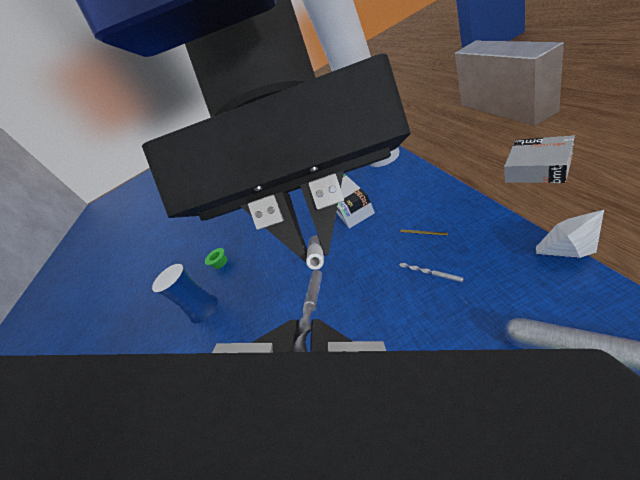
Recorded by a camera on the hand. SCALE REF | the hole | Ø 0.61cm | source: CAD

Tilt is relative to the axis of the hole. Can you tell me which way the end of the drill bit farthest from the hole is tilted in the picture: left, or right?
Left
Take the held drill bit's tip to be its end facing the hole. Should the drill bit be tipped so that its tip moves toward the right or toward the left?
Its tip should move toward the left.
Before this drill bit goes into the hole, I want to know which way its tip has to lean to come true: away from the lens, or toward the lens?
Away from the lens
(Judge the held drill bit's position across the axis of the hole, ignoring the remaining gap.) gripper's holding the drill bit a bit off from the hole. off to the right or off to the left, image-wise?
to the right
